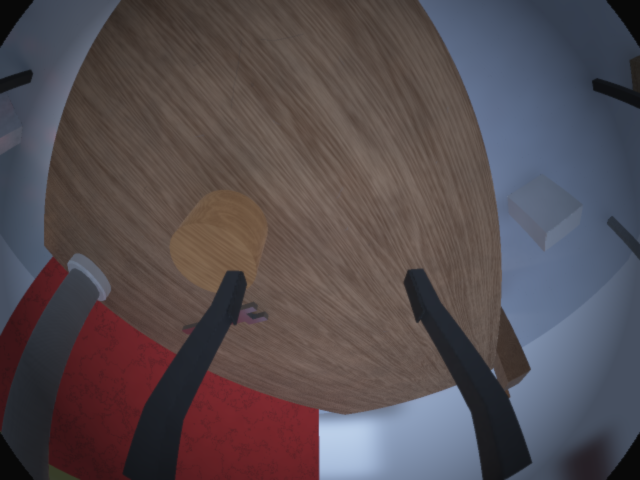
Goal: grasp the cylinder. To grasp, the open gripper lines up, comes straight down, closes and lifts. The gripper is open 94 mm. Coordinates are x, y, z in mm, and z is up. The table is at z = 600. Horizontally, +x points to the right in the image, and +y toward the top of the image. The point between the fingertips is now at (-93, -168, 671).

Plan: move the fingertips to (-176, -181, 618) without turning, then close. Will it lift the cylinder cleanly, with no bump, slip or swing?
Yes
